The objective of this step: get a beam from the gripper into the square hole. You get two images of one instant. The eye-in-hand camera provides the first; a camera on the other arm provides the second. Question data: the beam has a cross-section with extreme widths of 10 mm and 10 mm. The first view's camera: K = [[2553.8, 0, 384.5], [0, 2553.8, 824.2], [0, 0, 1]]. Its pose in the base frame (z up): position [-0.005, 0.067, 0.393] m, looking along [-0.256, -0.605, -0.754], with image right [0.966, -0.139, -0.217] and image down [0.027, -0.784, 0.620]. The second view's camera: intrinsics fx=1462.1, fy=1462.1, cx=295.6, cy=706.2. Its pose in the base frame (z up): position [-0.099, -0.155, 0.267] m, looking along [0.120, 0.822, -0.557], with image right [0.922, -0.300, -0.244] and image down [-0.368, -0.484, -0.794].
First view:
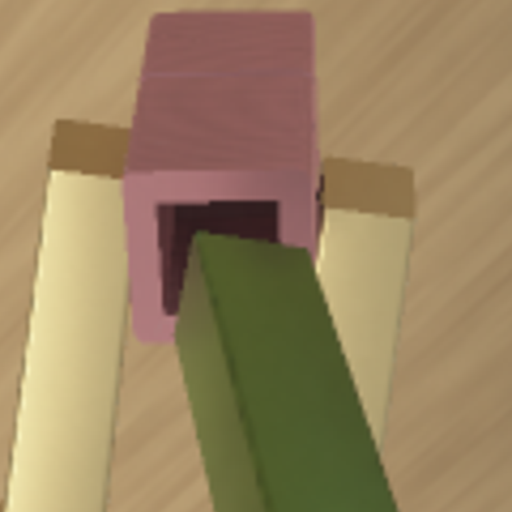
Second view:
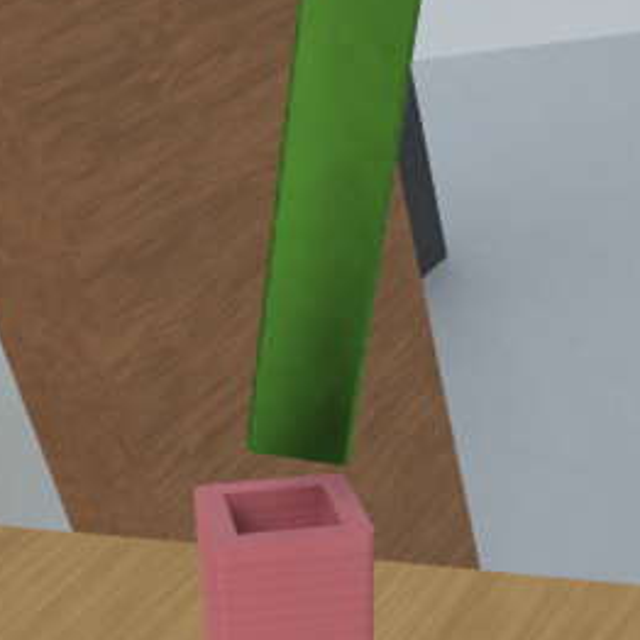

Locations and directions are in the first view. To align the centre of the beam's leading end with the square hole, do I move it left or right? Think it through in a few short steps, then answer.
Tip at (241,295), square hole at (220,258)
Gap along the axis ≈ 6.9 mm
Pushed straight in, it lands at (244,259)
Its miss has a component of 23.9 px right
Scale that way ≈ 11.73 px/mm
Offset = 23.9 / 11.73 = 2.0 mm
Final answer: left
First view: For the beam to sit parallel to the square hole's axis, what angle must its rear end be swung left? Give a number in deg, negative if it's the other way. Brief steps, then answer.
Tip at (241,295)
30 mm back along its center line: (291,471)
If it were straight, that would be at (228,475)
The difference has a component of 62.9 px right
At about 13.51 px/mm, that's 62.9 / 13.51 = 4.7 mm
Its rear end leans asin(4.7 / 30) = 9° that way, so its tip points left
Final answer: 9
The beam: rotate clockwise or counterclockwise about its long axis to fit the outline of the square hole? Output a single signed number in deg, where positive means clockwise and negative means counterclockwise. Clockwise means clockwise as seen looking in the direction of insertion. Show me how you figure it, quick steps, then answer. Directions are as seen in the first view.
Across its tip, its midline runs from (182,287) to (299,303)
Matched to the square hole, that would run from (182,300) to (301,290)
So it's rolled about 14° clockwise
Final answer: -14
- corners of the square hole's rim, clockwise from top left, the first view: (155,202), (278,200), (283,313), (163,315)
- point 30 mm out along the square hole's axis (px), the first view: (205,429)
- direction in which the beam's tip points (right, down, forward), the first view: [-0.17, -0.60, 0.78]
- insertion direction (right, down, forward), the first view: [-0.01, -0.61, 0.79]
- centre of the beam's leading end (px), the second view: (300,442)
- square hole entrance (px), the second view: (281,508)
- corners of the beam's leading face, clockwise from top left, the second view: (253,418), (352,433), (349,466), (244,451)
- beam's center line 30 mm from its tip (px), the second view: (344,115)
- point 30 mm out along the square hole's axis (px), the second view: (271,196)
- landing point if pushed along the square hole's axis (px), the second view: (301,507)
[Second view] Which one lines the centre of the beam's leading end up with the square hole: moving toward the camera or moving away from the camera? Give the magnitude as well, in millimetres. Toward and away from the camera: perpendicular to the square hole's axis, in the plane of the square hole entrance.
toward, 0.2 mm
